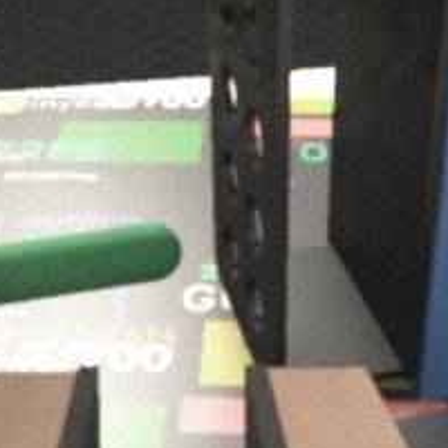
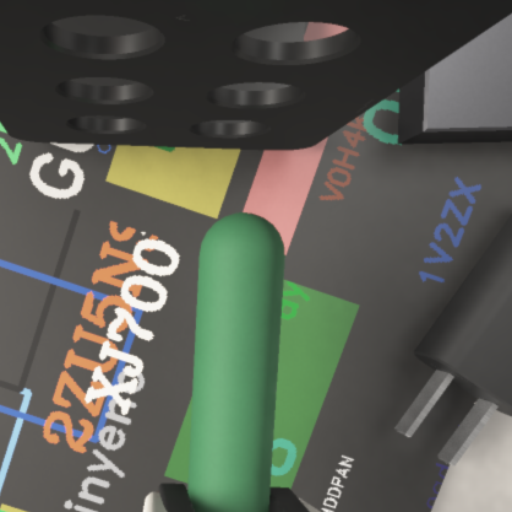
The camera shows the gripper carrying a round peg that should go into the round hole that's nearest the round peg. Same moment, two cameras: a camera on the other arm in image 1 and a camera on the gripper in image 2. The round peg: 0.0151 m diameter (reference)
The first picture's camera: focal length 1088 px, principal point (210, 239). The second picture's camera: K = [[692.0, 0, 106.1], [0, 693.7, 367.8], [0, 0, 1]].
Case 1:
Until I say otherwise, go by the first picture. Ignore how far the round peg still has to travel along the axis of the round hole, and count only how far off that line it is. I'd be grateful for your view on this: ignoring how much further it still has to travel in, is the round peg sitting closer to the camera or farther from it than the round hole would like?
farther
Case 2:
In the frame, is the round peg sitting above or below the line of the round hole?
Below
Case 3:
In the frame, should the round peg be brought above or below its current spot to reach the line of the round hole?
Above
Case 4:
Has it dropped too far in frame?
Yes
